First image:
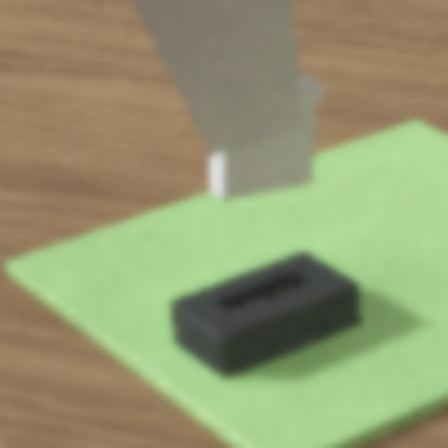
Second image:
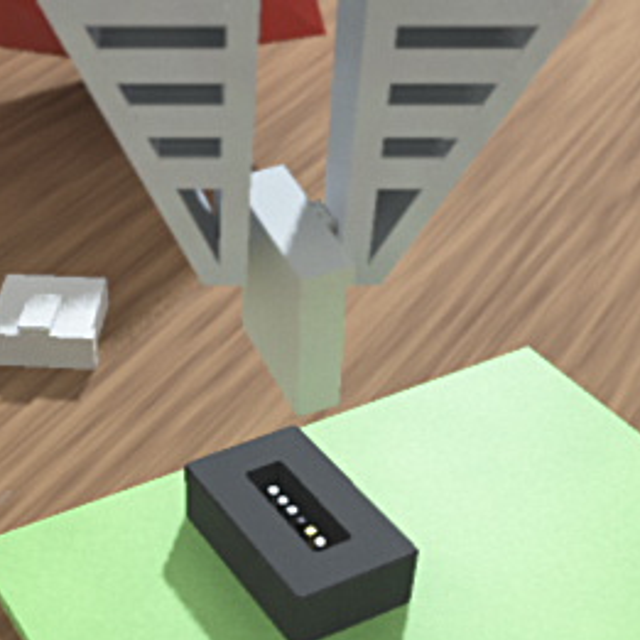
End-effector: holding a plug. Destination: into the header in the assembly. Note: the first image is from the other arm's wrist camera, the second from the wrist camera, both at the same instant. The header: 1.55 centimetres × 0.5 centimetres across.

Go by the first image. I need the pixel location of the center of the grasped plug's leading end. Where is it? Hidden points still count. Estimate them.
x=262, y=187
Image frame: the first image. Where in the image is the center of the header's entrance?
x=264, y=291
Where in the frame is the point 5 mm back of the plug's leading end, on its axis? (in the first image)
x=263, y=157
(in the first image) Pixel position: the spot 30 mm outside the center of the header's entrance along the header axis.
x=250, y=112
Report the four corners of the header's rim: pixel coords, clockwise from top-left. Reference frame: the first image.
x=213, y=301, x=296, y=269, x=314, y=281, x=231, y=313
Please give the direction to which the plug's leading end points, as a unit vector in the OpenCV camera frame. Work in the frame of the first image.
[-0.06, 0.88, 0.46]
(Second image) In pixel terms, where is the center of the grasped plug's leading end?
x=289, y=365
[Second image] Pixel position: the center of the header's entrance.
x=297, y=504
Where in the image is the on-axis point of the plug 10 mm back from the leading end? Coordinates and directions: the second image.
x=290, y=278
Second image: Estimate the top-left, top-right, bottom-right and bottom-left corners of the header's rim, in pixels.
x=243, y=473, x=280, y=459, x=354, y=538, x=314, y=553
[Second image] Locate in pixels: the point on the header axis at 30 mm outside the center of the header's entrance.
x=312, y=252
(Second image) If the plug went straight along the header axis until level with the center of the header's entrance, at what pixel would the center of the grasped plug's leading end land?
x=282, y=509
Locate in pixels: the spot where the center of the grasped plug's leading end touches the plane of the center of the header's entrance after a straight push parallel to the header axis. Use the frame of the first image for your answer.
x=270, y=295
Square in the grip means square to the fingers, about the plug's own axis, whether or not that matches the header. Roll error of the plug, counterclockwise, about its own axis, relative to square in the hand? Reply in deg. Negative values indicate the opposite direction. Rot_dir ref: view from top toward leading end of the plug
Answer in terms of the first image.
19
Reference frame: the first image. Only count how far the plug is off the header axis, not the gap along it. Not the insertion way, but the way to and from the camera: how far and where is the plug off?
1.6 mm too close to the camera
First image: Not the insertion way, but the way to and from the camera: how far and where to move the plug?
1.6 mm farther from the camera
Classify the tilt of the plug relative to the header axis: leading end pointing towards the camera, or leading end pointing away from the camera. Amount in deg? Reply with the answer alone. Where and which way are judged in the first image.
2° away
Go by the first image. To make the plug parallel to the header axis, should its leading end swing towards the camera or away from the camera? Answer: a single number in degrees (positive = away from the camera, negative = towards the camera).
-2
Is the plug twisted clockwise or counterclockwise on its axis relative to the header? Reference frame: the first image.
Clockwise
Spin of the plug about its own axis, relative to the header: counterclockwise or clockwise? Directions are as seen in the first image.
Clockwise
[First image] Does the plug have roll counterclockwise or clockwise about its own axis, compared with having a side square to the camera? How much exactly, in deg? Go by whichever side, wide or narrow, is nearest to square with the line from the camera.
26° counterclockwise
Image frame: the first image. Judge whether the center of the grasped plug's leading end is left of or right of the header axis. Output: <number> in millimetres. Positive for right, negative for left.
0.8
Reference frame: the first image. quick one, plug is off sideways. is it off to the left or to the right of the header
to the right
